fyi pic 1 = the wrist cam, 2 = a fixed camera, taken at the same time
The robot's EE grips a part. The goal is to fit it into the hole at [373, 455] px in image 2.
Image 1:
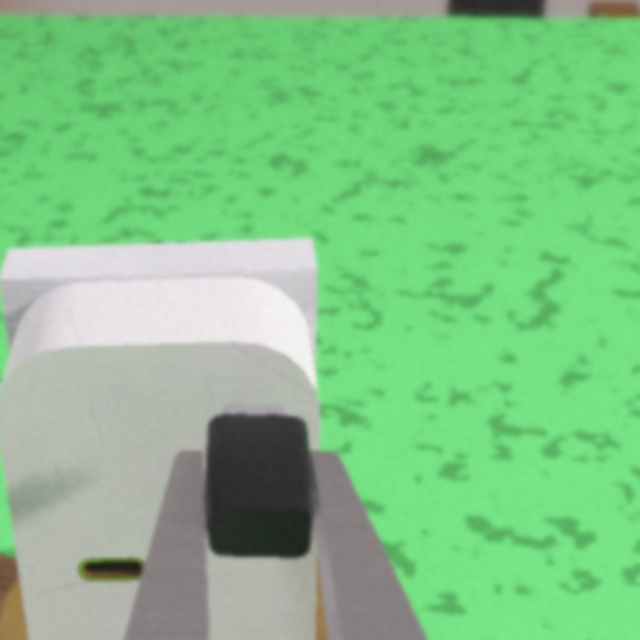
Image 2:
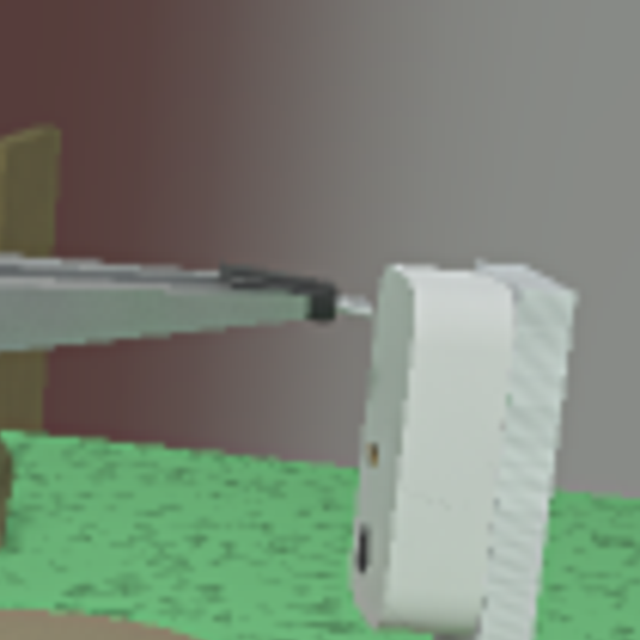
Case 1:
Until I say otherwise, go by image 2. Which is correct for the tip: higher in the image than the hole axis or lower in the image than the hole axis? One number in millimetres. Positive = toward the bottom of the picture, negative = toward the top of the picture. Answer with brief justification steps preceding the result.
Tip at (369, 310), hole at (373, 455)
Gap along the axis ≈ 7.3 mm
Pushed straight in, it lands at (407, 313)
Its miss has a component of 144.0 px toward the top of the picture
Scale that way ≈ 5.37 px/mm
Offset = 144.0 / 5.37 = 26.8 mm
So: -26.8
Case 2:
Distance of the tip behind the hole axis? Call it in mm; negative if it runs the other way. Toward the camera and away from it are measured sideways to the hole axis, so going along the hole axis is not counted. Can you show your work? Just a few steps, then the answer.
Image 2: tip at (369, 310), hole at (373, 455)
Image 1: tip at (256, 412), hole at (112, 569)
Let g be the gap along the axis, d the offset away from image 2's camera, and s the offset downward in image 2
s ≈ -26.8 mm
In image 2 it looks 2.8 mm out along the axis: 0.98 g + 0.17 d = 2.8
In image 1 it looks 15.6 mm across the axis (right is positive): -0.96 d + 0.29 s = 15.6
Solving: g = 7.1 mm, d = -24.3 mm
So: -24.3
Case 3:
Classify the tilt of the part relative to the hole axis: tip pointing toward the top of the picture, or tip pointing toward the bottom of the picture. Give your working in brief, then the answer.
Tip at (369, 310)
20 mm back along its center line: (264, 290)
If it were straight, that would be at (263, 301)
The difference has a component of 10.7 px toward the top of the picture
At about 5.6 px/mm, that's 10.7 / 5.6 = 1.9 mm
Its tail end leans asin(1.9 / 20) = 5° that way, so its tip points toward the bottom of the picture
So: Down
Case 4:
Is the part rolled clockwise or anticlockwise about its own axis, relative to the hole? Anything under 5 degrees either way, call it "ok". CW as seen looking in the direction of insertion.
ok
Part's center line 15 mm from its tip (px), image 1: (258, 470)
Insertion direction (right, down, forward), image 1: [0.02, -0.55, 0.84]
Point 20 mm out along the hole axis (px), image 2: (273, 447)
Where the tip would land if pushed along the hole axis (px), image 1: (254, 383)
